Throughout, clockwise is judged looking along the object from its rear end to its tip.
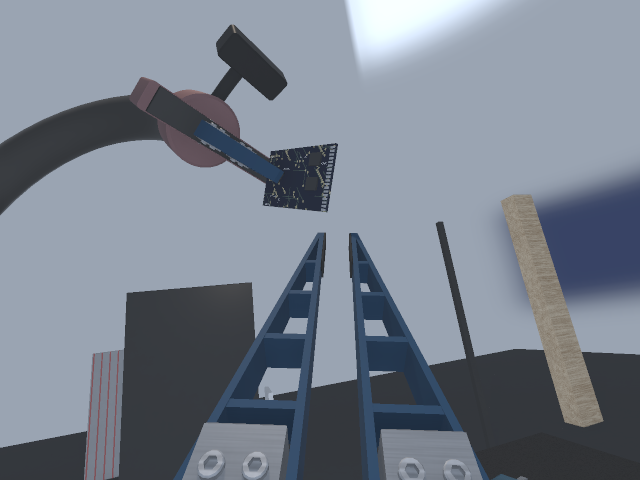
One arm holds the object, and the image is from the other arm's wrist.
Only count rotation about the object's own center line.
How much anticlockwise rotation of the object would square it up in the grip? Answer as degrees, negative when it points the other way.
15.0
